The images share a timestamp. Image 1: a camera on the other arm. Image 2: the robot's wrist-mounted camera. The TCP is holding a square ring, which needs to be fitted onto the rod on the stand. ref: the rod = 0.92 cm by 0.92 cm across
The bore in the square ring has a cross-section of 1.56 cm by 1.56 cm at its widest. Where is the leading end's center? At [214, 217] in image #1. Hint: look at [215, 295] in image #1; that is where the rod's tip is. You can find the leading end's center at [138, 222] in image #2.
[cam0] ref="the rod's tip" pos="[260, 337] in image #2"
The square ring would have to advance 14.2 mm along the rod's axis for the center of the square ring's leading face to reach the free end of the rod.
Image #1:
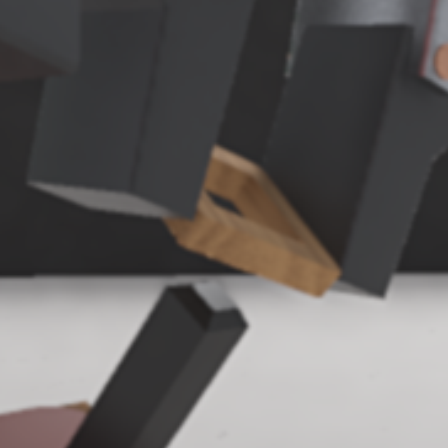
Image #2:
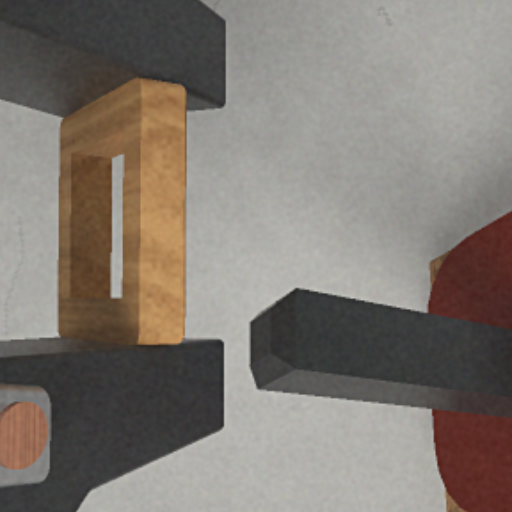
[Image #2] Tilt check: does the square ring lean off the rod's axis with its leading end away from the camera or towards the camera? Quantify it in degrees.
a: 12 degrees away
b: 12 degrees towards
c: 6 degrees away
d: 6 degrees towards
c
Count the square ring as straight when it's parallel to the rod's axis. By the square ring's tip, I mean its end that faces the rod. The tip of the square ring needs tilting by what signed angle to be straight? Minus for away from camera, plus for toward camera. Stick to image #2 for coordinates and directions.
+6°
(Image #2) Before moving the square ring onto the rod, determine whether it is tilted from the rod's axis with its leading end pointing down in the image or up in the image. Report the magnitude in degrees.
9 degrees up
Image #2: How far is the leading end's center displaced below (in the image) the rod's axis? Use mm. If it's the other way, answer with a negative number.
-9.7
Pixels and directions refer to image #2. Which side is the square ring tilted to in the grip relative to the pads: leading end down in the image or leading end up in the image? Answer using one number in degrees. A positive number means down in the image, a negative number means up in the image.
0
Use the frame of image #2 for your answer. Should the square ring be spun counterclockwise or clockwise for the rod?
Counterclockwise
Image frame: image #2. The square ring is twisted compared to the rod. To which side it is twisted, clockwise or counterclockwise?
Clockwise
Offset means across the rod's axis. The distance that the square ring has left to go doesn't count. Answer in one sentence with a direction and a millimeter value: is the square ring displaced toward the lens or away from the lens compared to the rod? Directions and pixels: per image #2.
It is displaced 3.9 mm away from the lens.
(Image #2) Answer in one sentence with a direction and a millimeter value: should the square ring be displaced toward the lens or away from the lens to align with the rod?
It should be displaced 3.9 mm toward the lens.
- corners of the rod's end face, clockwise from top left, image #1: [191, 284], [216, 281], [239, 307], [214, 310]
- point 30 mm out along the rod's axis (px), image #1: [329, 119]
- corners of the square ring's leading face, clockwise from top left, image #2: [99, 126], [188, 82], [186, 344], [97, 335]
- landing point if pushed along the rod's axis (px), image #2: [262, 249]
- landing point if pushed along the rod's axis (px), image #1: [161, 300]
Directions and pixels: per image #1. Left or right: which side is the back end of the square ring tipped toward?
Right
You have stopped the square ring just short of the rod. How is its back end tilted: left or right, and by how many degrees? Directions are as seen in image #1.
Right, 4°
